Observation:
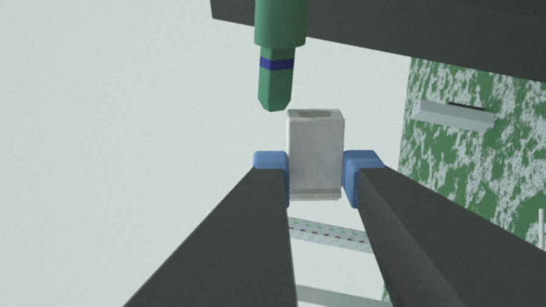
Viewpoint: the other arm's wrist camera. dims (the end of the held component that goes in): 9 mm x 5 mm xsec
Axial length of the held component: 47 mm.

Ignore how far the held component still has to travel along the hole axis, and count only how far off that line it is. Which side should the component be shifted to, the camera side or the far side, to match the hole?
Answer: The camera side, 3.1 mm.
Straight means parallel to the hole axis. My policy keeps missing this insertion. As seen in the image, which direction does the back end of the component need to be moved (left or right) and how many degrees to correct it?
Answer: Left, 4 degrees
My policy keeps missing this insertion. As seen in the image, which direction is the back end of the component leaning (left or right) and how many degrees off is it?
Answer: Right, 4 degrees
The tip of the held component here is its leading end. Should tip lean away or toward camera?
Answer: toward
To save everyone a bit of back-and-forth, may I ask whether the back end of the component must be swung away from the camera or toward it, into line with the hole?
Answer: Away
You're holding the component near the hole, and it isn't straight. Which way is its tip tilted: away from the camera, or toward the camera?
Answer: away
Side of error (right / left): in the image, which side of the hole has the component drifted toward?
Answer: Left
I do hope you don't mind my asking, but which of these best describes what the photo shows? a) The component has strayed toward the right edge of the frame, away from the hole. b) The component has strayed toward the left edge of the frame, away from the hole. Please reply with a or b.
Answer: b
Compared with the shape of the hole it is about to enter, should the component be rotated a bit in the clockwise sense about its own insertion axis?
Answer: Yes
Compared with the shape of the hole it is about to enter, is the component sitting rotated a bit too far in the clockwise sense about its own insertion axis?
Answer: No
